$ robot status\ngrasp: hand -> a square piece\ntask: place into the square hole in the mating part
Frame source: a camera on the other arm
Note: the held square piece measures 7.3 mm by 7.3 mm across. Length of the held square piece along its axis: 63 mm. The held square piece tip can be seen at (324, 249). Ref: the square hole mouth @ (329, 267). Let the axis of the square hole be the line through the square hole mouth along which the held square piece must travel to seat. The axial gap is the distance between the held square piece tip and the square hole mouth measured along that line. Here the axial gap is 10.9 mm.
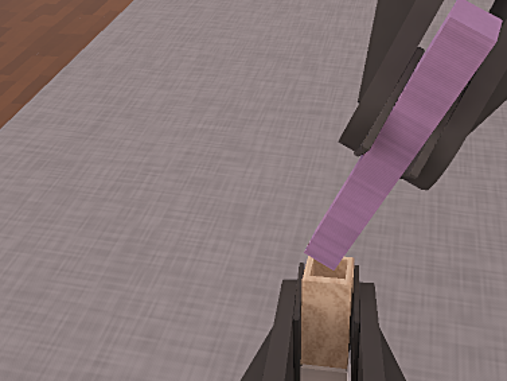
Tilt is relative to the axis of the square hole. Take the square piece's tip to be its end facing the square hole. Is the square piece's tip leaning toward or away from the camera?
It's leaning away from the camera.
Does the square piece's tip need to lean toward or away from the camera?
It needs to lean toward the camera.
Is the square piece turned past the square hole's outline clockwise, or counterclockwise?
clockwise
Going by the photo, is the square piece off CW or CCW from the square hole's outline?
It's off 11° CW.
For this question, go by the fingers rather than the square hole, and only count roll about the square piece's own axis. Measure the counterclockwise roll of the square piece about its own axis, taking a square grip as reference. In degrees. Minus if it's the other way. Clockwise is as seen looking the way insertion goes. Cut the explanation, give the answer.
0
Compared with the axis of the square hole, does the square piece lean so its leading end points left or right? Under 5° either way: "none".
Left
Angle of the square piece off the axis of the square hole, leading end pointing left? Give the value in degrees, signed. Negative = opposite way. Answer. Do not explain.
20
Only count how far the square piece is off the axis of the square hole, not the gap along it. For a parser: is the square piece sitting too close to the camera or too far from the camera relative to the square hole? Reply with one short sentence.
It is too close to the camera.
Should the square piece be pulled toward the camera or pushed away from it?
pushed
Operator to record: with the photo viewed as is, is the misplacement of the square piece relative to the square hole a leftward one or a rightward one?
Leftward
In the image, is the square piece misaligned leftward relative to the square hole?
Yes
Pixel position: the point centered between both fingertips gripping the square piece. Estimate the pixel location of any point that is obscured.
(381, 165)
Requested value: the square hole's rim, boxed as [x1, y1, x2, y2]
[309, 256, 348, 279]
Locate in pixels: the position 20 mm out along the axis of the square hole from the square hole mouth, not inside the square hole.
(331, 190)
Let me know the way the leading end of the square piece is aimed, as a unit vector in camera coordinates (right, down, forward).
[-0.34, 0.69, 0.64]
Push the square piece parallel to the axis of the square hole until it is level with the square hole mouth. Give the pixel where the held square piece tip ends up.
(323, 293)
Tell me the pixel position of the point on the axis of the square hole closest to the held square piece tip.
(330, 226)
